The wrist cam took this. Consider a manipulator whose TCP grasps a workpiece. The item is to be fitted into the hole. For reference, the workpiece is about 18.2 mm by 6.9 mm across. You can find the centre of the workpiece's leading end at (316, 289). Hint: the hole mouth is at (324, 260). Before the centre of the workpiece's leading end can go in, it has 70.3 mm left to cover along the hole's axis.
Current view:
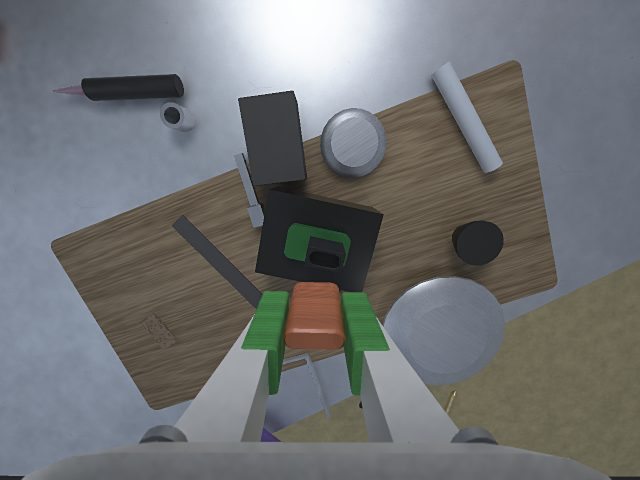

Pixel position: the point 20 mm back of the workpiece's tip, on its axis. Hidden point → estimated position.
(315, 316)

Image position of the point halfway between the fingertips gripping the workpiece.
(314, 309)

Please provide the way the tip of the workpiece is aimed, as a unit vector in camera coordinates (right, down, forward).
[0.01, -0.28, 0.96]

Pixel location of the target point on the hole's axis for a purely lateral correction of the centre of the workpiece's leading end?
(326, 313)

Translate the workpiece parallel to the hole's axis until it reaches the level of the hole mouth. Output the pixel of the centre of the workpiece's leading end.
(318, 244)

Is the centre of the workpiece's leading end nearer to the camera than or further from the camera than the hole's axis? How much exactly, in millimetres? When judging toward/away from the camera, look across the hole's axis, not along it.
10.6 mm nearer

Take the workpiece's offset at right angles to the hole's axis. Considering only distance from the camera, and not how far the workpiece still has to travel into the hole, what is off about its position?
It is too close to the camera

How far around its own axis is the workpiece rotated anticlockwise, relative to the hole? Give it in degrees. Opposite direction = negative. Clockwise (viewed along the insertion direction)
11

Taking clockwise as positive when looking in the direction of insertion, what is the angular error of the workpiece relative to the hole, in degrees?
-11°

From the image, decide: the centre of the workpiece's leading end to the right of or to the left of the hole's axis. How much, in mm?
4.2 mm left

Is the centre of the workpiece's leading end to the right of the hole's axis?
no

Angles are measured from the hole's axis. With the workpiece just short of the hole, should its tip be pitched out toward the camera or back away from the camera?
Back away from the camera

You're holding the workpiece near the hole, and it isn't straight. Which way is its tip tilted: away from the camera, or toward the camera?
toward
